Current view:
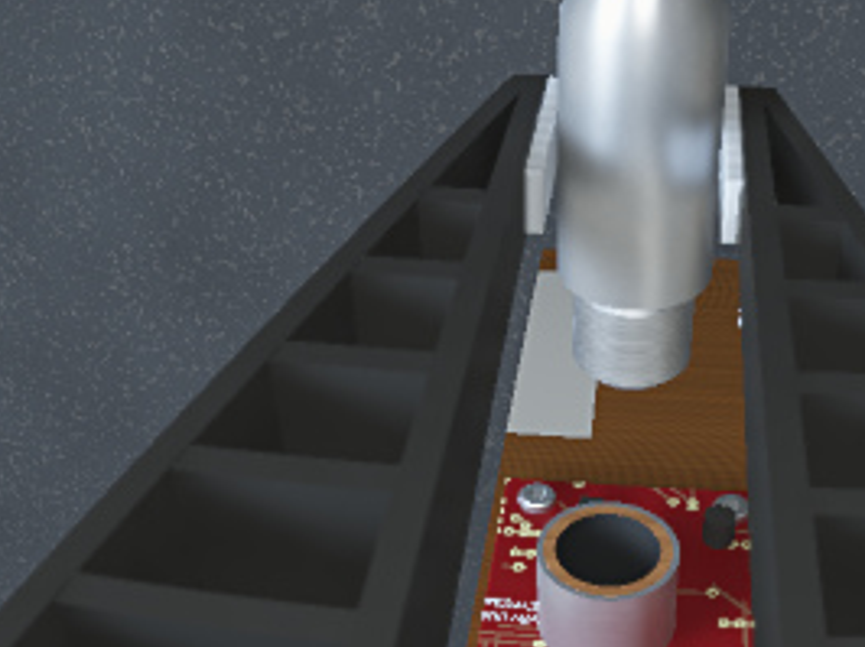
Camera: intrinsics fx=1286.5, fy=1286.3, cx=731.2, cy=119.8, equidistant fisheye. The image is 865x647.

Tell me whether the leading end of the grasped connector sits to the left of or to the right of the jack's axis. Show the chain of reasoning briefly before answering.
Leading end at [631, 364], jack at [608, 549]
Gap along the axis ≈ 32.2 mm
Pushed straight in, it lands at [623, 556]
Its miss has a component of 15.8 px to the right
Scale that way ≈ 7.47 px/mm
Offset = 15.8 / 7.47 = 2.1 mm
Answer: right
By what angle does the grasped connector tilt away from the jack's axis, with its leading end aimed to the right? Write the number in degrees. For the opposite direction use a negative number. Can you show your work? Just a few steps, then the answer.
Leading end at [631, 364]
30 mm back along its center line: [639, 141]
If it were straight, that would be at [642, 139]
The difference has a component of 2.8 px to the left
At about 9.3 px/mm, that's 2.8 / 9.3 = 0.3 mm
Its tail end leans asin(0.3 / 30) = 1° that way, so its leading end points to the right
Answer: +1
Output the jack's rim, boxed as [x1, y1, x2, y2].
[554, 513, 660, 587]
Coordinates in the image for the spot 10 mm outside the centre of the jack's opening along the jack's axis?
[609, 495]
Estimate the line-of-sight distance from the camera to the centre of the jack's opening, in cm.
17.6 cm
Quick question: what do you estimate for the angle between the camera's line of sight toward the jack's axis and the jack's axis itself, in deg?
45 deg
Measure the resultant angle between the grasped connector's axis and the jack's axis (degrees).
1 deg
